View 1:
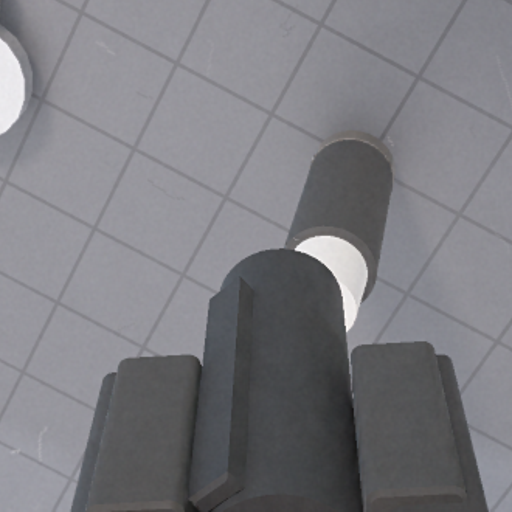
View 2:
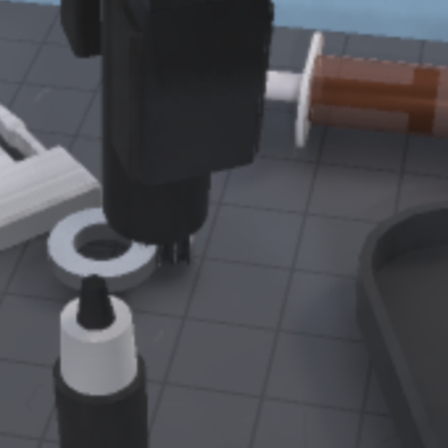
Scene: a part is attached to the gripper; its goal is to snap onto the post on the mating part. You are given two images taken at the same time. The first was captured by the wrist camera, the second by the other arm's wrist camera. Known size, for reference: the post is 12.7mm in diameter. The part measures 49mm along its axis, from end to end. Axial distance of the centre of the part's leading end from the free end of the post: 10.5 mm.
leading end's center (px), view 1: [280, 303]
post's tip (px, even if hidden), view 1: [311, 334]
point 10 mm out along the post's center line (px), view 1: [301, 373]
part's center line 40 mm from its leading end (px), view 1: [280, 503]
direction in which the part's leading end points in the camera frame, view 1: [0.01, -0.38, 0.93]
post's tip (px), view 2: [93, 282]
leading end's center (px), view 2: [155, 207]
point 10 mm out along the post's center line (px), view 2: [90, 232]
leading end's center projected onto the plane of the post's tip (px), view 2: [156, 258]
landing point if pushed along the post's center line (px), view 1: [292, 265]

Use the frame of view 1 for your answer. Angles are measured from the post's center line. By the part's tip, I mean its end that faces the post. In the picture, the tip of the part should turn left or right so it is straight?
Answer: right

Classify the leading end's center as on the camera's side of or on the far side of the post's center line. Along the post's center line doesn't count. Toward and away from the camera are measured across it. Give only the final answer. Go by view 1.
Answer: camera's side

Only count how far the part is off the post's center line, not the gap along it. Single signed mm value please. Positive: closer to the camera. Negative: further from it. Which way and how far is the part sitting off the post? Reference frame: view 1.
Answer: 10.0

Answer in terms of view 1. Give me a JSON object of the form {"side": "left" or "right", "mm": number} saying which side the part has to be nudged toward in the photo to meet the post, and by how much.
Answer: {"side": "right", "mm": 5.3}

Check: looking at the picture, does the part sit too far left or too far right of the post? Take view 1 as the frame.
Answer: Too far left

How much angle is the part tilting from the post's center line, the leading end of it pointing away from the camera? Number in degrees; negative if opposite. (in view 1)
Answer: +2
